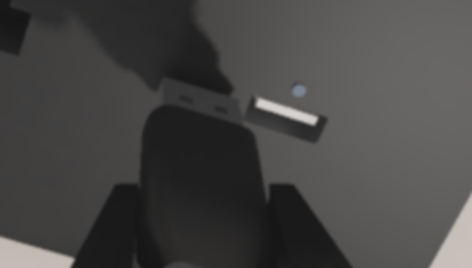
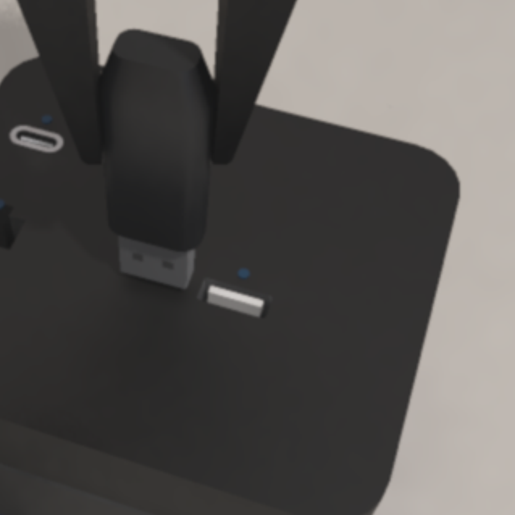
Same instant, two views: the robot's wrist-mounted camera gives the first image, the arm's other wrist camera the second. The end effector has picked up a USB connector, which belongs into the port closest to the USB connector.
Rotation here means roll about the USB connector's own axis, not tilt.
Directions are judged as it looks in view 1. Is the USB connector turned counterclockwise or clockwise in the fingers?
clockwise

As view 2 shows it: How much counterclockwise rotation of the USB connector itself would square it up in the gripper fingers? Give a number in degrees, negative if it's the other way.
18.4

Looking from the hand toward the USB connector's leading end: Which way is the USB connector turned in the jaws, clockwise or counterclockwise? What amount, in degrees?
clockwise, 18.4 deg

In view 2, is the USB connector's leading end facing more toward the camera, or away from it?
away
